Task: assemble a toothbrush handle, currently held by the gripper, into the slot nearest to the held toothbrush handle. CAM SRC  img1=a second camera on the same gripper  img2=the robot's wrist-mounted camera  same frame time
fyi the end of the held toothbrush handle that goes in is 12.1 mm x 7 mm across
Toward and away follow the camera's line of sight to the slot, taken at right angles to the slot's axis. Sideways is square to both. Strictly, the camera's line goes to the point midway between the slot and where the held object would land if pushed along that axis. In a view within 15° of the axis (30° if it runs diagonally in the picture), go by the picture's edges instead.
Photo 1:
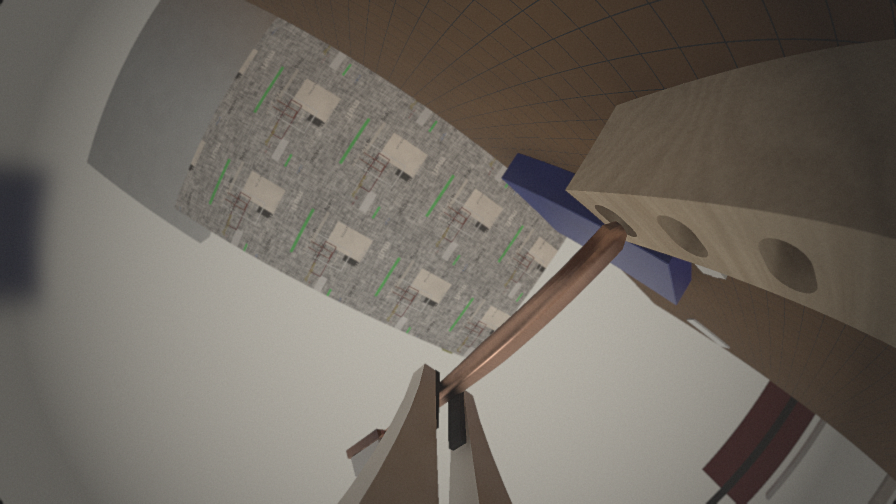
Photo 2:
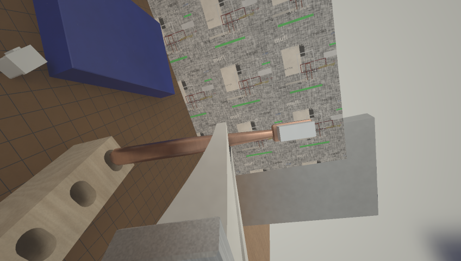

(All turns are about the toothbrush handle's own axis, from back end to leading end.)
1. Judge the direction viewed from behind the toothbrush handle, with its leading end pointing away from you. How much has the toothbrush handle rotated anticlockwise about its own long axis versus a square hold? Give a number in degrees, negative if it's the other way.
-27.6
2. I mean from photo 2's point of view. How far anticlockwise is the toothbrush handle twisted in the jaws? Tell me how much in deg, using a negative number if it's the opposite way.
-27.6
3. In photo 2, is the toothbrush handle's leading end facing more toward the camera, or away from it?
away
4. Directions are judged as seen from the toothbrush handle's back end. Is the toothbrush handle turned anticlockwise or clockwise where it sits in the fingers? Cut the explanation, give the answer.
clockwise
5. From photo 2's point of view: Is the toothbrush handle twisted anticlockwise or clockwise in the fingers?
clockwise
